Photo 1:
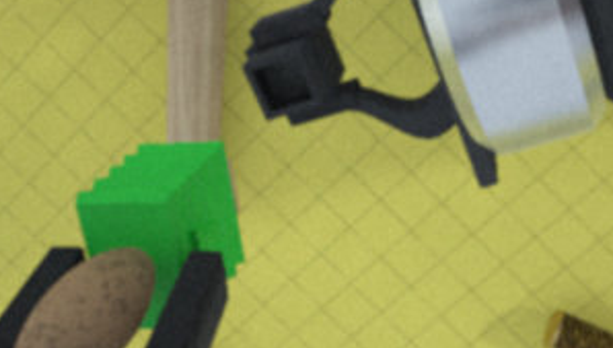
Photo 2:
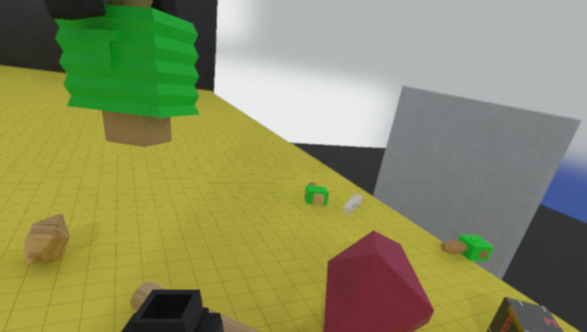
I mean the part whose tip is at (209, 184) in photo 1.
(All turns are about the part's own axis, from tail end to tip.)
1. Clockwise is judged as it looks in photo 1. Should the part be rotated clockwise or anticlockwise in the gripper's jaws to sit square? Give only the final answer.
clockwise
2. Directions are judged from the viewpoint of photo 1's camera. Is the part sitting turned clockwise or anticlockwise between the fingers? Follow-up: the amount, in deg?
anticlockwise, 7 degrees
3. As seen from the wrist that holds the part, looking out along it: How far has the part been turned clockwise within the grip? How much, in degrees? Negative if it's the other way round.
-7
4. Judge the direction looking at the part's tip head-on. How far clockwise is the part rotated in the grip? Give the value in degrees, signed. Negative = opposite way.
7
